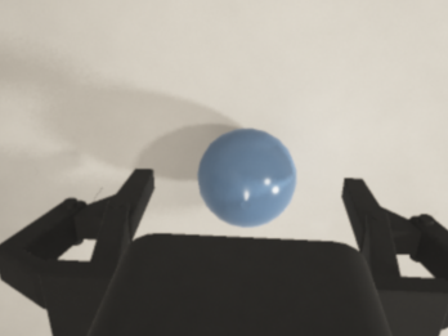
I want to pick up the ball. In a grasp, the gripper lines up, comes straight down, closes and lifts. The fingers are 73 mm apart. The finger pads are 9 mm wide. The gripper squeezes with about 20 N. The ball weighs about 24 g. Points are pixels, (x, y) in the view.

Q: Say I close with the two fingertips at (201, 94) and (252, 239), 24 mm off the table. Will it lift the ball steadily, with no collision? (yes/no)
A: yes
